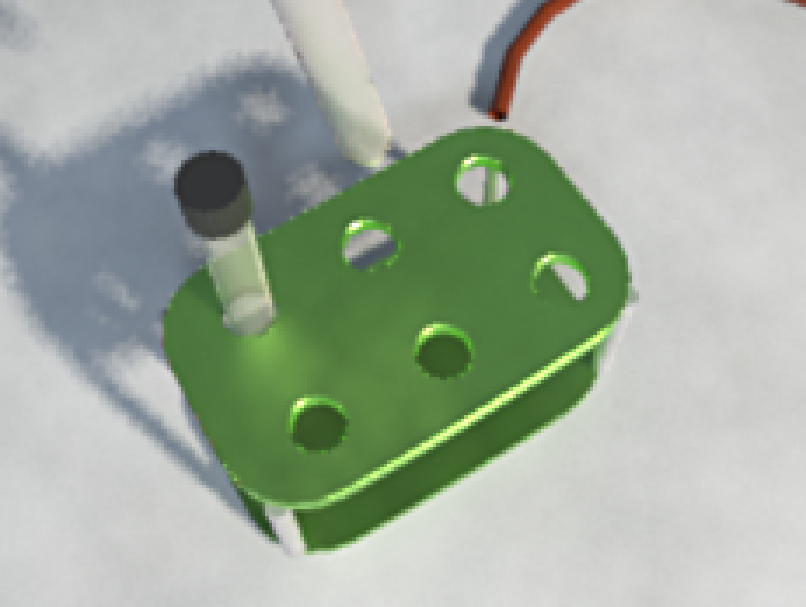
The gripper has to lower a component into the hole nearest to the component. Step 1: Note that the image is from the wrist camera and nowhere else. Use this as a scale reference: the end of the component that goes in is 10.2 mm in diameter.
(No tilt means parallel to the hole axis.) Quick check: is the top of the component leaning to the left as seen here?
Yes.

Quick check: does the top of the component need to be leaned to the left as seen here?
No.

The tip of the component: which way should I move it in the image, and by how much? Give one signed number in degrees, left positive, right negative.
8.9°

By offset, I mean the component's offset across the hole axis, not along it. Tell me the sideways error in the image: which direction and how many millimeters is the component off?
Right, 2.1 mm

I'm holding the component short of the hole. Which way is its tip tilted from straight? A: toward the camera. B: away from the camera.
B
